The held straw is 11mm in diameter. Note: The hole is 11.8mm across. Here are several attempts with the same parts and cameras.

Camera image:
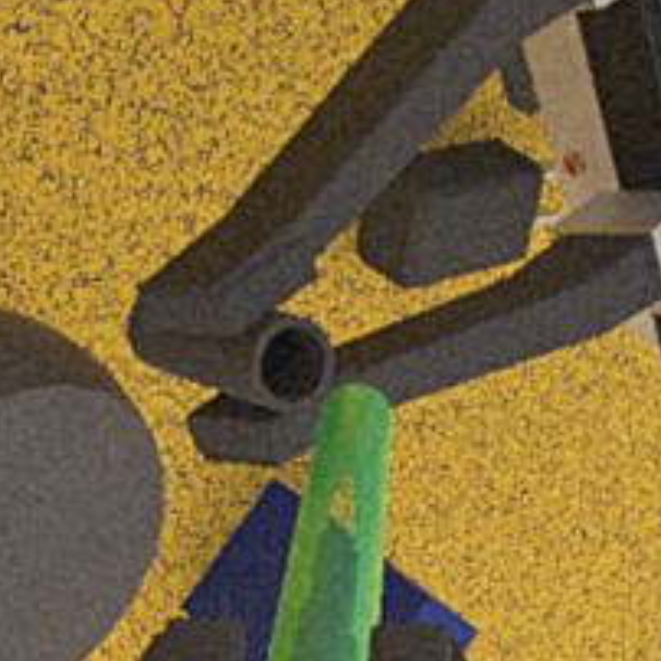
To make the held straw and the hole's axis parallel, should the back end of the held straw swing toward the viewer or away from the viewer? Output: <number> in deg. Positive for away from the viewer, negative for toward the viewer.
32

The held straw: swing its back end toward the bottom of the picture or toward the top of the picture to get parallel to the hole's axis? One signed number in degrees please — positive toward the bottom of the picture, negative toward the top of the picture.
-12

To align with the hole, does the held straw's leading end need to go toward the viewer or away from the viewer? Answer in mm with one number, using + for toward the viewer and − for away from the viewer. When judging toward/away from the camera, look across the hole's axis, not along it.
1.8
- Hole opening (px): (293, 364)
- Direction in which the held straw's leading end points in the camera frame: [0.01, -0.40, 0.92]

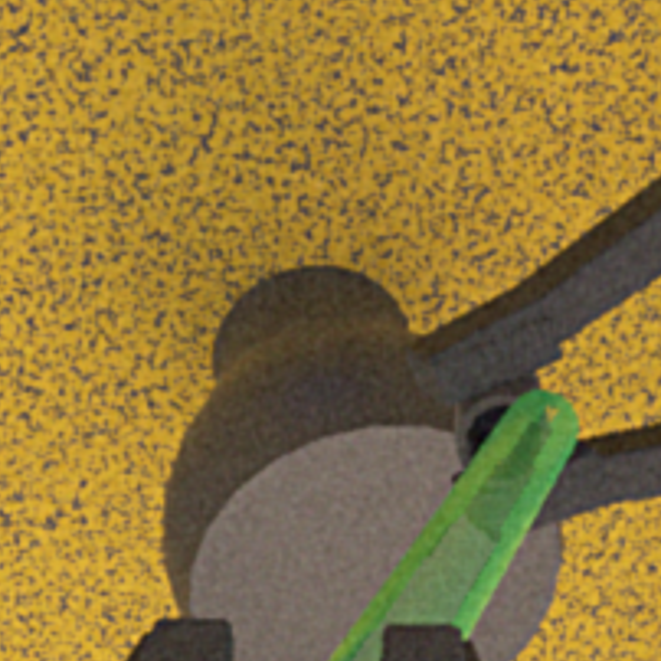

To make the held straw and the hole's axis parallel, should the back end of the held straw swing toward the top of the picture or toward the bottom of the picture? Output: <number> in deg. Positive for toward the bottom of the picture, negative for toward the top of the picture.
0

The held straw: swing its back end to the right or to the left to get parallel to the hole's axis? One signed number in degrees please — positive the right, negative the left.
11

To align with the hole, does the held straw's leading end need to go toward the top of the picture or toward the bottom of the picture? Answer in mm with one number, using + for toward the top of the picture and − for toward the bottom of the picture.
-5.1
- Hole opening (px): (503, 442)
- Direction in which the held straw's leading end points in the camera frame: [0.20, -0.39, 0.90]

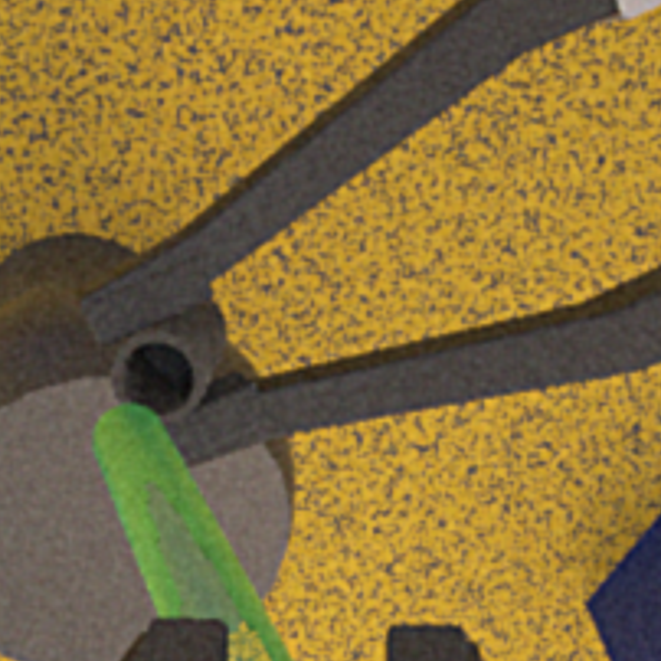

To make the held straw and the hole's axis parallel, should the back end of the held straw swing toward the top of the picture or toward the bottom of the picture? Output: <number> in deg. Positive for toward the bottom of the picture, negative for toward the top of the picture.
1

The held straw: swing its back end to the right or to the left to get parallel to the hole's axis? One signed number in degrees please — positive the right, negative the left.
-13

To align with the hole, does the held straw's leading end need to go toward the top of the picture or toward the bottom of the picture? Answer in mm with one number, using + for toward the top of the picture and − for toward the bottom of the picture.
3.7
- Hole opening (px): (157, 378)
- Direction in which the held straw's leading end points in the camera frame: [-0.22, -0.37, 0.90]

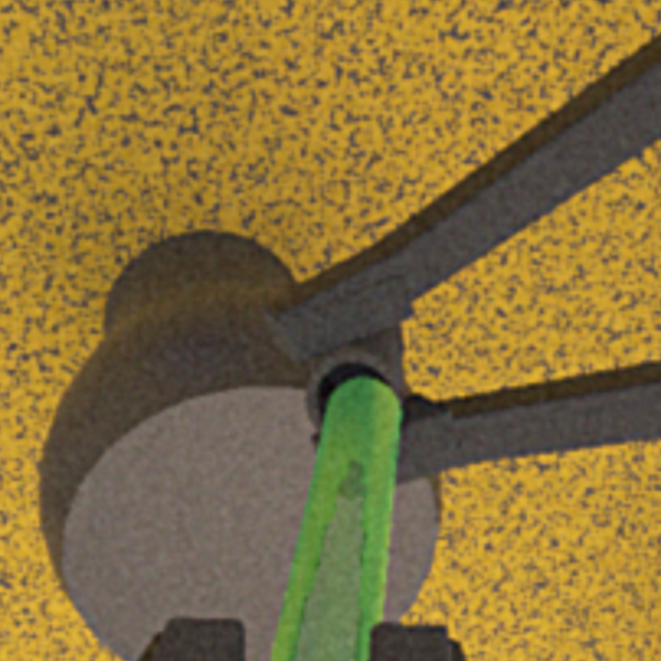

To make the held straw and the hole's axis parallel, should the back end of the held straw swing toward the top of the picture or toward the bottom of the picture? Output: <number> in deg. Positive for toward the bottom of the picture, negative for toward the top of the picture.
0

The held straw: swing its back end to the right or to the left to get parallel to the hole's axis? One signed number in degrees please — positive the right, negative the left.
0

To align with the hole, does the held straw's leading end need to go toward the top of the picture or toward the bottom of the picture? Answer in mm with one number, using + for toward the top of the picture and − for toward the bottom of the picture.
0.1
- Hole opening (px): (353, 399)
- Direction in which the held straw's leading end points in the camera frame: [0.02, -0.40, 0.92]

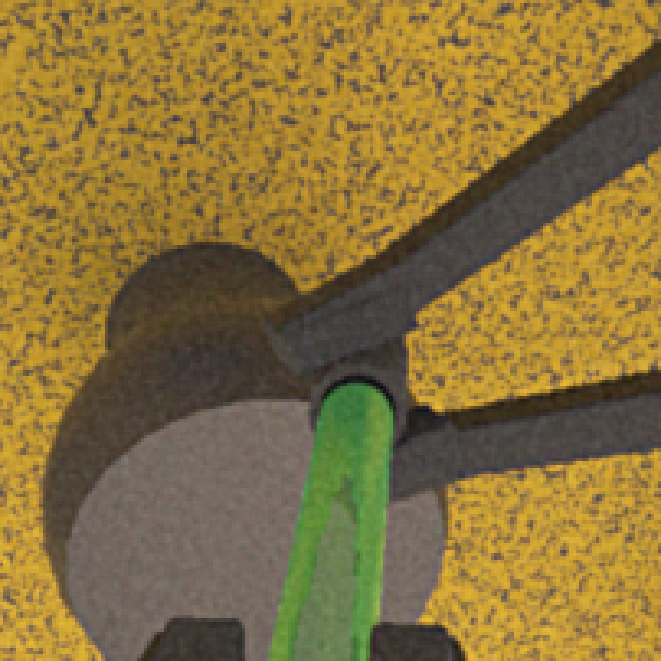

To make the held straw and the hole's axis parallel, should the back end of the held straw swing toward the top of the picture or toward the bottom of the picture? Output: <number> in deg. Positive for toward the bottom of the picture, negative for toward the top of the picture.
0

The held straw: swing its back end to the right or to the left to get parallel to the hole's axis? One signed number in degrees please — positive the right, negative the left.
0

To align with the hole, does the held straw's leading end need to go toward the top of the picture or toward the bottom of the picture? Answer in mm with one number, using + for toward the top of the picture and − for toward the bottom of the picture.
0.0
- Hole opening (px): (357, 413)
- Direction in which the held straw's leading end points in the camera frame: [0.01, -0.40, 0.92]

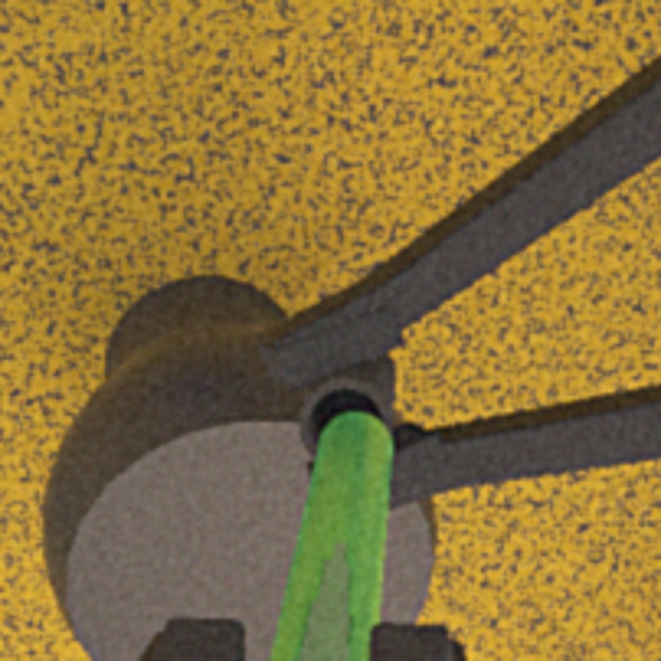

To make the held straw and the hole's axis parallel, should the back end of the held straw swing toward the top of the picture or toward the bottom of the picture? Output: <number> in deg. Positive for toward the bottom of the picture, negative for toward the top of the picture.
0

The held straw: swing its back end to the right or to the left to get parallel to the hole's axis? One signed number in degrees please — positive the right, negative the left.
0

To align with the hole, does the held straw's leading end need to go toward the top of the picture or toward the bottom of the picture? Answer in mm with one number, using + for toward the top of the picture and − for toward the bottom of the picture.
-0.1
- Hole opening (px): (346, 425)
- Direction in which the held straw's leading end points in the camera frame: [0.01, -0.37, 0.93]

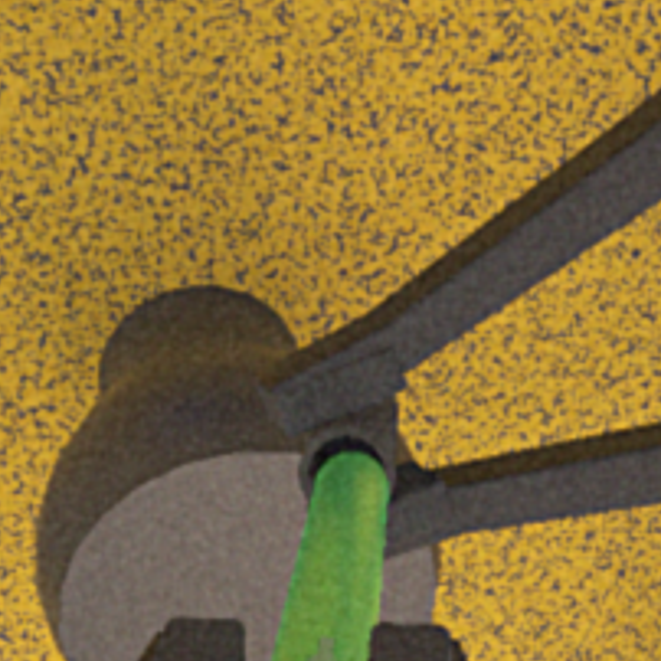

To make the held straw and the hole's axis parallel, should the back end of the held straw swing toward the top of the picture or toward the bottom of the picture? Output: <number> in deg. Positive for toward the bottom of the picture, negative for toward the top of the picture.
4

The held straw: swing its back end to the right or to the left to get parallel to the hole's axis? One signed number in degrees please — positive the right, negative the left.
0

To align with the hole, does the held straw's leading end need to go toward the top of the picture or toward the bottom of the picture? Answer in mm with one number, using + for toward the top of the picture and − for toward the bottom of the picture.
1.3
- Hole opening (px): (346, 473)
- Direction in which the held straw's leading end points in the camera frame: [0.01, -0.33, 0.95]

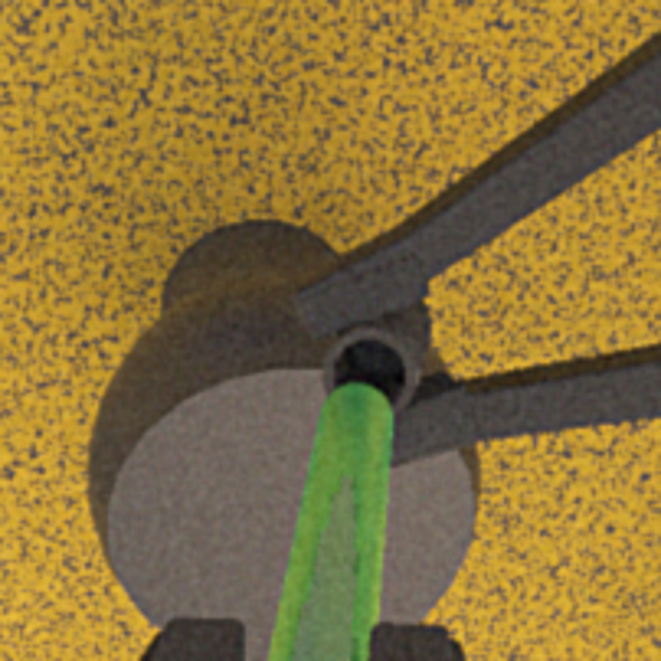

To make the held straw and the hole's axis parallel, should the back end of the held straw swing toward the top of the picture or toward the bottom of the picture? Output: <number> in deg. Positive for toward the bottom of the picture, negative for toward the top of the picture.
0

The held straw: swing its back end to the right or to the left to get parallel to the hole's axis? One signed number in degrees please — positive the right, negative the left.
-3

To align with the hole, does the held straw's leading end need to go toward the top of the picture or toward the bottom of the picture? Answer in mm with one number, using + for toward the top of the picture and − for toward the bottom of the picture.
2.5
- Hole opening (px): (369, 376)
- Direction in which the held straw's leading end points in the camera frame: [0.01, -0.40, 0.92]
